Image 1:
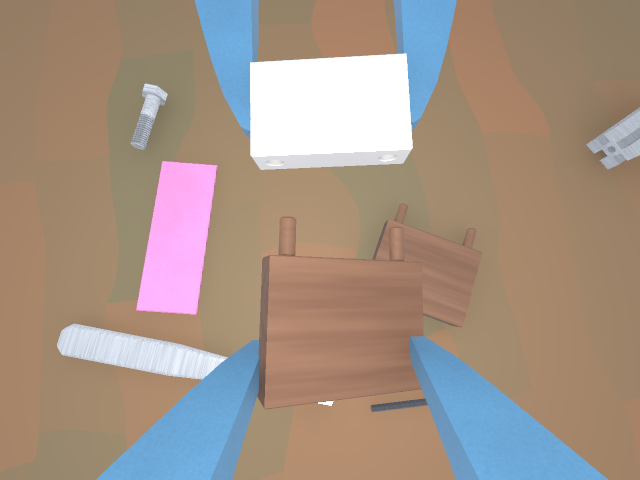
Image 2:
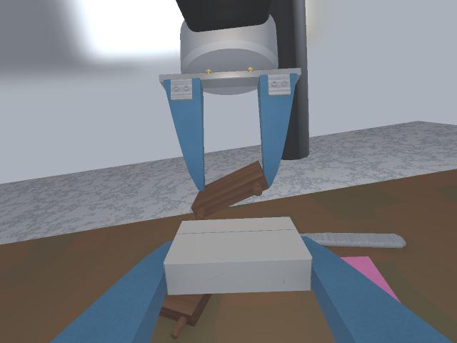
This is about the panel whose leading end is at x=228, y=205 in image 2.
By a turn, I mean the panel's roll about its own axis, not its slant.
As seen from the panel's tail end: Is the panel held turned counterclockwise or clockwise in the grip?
Clockwise
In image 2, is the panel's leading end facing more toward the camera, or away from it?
Toward
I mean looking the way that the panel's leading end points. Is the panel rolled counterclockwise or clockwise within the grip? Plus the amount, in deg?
Clockwise, 24°
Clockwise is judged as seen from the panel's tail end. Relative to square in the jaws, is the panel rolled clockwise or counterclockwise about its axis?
Clockwise
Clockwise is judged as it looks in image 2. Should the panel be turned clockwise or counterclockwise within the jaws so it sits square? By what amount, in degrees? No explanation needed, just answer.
Clockwise, 24°
